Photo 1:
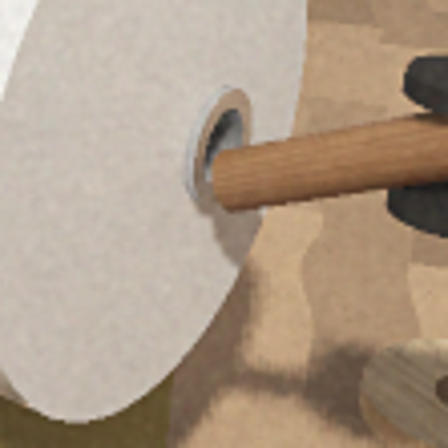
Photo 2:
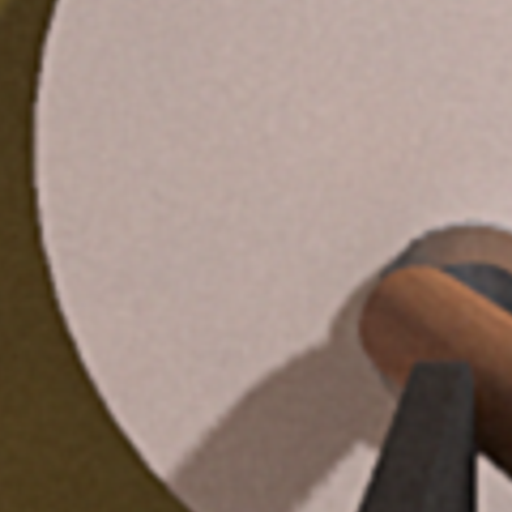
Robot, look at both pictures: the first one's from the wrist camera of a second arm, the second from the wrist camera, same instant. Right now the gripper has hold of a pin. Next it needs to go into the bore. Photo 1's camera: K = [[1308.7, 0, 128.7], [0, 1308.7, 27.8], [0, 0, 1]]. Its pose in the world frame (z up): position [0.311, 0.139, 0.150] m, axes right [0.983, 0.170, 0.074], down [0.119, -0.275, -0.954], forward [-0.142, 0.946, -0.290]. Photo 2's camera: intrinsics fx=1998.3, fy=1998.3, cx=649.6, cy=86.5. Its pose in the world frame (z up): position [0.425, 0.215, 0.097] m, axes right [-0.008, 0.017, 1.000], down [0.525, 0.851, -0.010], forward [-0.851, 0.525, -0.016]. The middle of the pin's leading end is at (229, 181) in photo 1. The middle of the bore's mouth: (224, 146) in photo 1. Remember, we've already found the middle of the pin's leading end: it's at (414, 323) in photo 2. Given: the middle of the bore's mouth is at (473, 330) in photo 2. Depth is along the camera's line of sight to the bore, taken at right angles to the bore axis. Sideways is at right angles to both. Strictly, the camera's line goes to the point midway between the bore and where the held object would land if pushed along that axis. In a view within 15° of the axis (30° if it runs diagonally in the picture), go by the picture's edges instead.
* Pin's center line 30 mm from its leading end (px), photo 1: (421, 148)
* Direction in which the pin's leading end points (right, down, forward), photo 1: [-0.78, 0.21, 0.58]
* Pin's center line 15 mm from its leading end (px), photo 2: (479, 370)
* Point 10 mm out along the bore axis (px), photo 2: (460, 365)
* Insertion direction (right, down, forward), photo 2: [0.01, -0.14, 0.99]
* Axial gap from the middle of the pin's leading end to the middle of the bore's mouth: 2 mm
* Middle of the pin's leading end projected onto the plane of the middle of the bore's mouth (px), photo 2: (418, 316)
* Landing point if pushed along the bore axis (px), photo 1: (217, 177)
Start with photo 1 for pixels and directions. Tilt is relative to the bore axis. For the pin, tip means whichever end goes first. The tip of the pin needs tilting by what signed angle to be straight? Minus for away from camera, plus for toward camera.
+11°
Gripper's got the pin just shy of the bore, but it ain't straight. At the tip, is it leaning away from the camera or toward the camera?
Away
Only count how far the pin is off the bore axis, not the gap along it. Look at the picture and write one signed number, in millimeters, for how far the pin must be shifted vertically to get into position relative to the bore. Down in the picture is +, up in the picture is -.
-5 mm
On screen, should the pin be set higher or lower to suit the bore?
higher
